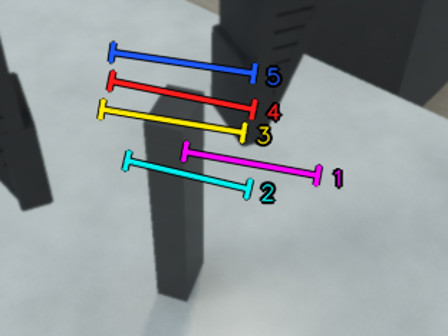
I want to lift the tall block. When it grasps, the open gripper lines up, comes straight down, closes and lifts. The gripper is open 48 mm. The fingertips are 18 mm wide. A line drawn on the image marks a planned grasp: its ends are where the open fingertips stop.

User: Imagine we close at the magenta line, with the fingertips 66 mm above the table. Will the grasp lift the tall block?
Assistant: No
